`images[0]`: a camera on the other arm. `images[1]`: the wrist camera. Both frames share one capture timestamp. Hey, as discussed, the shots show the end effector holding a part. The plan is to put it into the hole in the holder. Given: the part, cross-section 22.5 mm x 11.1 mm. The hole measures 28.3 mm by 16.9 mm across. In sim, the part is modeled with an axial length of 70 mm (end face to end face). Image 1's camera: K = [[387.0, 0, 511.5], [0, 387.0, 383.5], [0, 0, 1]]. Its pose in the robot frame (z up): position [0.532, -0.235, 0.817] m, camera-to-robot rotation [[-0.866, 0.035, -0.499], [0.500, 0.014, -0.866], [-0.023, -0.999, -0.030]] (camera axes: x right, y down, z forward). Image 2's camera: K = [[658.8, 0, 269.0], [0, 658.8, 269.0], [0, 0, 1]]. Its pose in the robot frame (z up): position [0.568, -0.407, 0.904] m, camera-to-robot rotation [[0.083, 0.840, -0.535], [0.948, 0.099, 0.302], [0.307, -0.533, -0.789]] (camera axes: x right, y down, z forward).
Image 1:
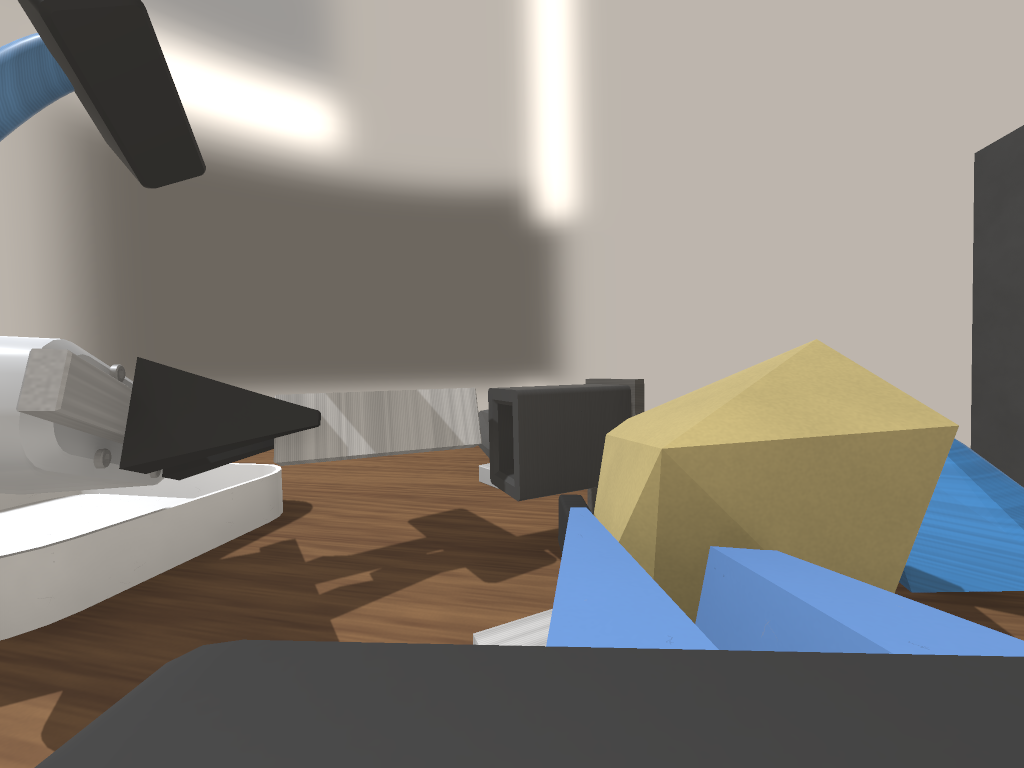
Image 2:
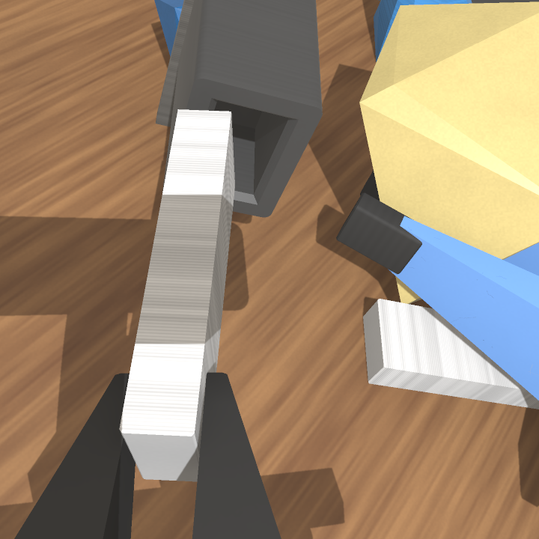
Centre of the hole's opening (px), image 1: (502, 440)
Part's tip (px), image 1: (475, 417)
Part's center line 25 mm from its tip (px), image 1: (412, 422)
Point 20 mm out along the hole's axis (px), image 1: (453, 445)
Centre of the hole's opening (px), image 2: (236, 156)
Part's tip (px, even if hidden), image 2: (208, 148)
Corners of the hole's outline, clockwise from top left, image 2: (217, 105), (289, 123), (253, 199), (190, 186)
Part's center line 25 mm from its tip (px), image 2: (196, 237)
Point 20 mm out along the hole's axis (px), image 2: (233, 221)
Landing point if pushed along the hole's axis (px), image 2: (210, 122)
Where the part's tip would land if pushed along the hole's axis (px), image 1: (493, 416)

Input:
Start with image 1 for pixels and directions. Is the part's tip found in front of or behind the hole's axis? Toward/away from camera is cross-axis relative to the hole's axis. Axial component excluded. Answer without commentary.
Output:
Behind

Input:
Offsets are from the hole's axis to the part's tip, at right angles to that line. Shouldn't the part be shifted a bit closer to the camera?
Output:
Yes

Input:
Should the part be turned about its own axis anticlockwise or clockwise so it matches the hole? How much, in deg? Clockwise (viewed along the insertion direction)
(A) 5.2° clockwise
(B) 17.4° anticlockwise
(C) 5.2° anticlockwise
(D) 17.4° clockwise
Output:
D

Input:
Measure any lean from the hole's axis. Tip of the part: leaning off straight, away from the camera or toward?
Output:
Toward

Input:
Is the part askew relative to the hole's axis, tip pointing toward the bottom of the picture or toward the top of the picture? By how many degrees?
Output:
0.5° down

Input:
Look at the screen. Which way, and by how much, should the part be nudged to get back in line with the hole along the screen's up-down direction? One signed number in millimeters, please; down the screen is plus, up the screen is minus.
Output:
+10.0 mm

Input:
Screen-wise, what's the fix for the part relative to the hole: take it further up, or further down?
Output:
Take it further down on the screen.

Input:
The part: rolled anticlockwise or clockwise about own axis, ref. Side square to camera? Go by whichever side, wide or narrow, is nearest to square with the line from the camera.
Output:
Anticlockwise

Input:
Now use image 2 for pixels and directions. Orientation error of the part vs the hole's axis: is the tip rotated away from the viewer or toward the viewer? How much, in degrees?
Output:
0.6° away

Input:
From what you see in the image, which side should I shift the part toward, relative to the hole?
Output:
The right
